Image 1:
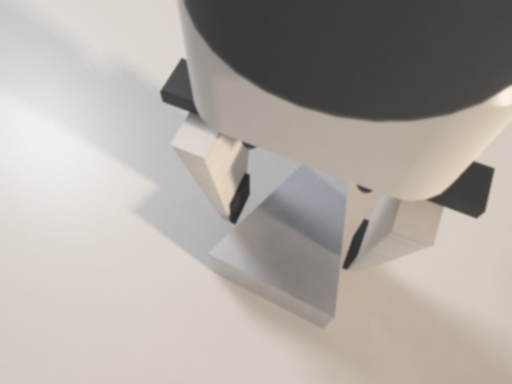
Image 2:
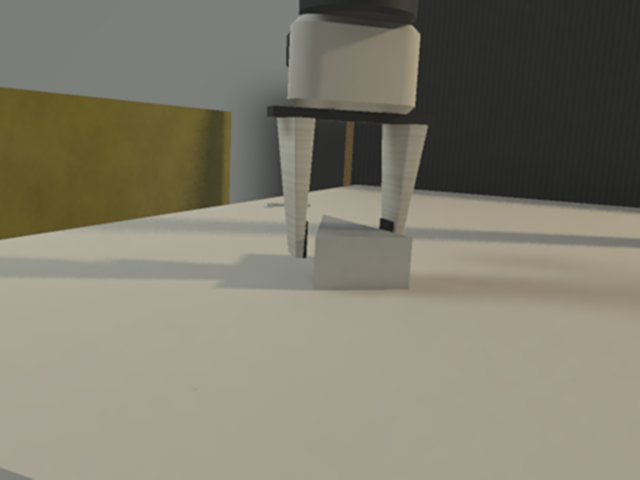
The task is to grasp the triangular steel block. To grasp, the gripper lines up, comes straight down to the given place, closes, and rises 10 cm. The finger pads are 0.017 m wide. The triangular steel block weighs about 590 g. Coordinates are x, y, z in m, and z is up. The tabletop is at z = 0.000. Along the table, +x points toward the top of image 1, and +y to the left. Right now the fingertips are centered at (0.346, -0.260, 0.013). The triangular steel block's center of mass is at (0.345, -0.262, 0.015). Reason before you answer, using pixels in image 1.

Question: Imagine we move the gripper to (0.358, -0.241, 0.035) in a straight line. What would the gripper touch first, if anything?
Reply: Path of the gripper's tip: (294, 230) to (252, 187)
Height above the table: 0.013 m to 0.035 m
After 0.006 m, a finger hits the triangular steel block at (340, 252).
Answer: The triangular steel block
